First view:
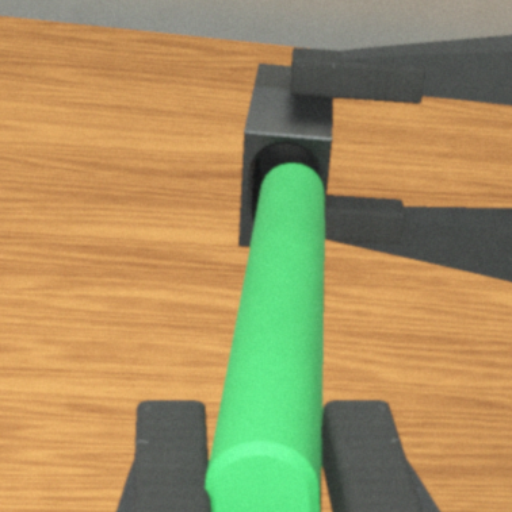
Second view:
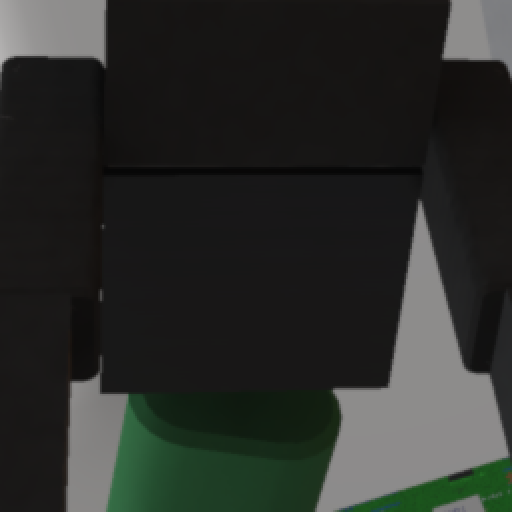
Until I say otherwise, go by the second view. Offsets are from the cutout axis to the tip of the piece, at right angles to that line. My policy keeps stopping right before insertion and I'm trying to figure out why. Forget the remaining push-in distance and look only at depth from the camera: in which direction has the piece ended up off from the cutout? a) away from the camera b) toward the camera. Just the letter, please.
b
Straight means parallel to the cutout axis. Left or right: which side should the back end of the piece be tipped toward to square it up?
Right
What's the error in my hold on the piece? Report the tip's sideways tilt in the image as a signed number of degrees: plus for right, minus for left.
6°
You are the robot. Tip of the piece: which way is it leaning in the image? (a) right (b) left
a
